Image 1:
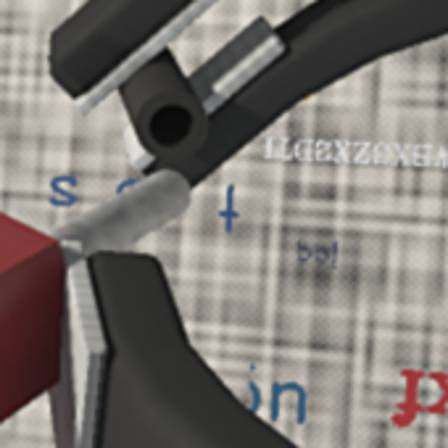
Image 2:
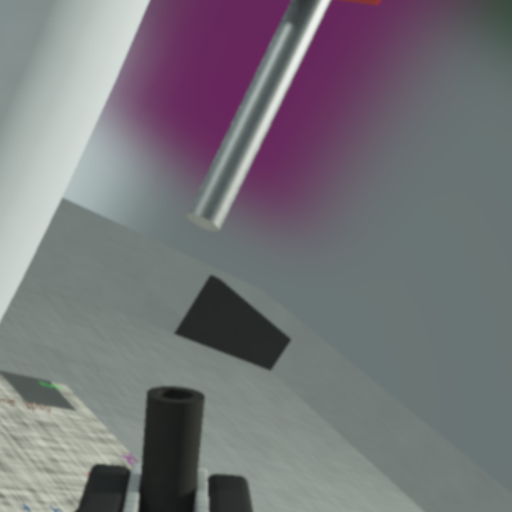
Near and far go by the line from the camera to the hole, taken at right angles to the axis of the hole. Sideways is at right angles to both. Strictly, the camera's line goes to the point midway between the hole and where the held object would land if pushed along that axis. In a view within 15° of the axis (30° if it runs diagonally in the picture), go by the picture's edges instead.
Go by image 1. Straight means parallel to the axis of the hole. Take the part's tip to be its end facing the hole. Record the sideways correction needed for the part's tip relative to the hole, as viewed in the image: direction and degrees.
Left, 26°
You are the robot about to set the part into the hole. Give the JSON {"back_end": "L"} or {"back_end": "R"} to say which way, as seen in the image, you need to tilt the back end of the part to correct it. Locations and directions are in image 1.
{"back_end": "R"}
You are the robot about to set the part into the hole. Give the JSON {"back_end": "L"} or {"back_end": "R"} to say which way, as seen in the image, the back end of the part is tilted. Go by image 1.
{"back_end": "L"}
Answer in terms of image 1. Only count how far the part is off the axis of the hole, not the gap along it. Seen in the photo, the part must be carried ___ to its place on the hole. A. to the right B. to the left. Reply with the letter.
A
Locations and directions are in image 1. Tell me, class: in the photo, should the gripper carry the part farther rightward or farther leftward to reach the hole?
It should carry it farther rightward.
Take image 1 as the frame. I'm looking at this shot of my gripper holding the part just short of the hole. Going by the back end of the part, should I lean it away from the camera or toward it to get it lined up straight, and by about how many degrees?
Away from the camera, 15°
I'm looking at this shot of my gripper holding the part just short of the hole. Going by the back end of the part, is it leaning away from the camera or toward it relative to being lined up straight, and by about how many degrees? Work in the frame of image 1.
Toward the camera, 15°
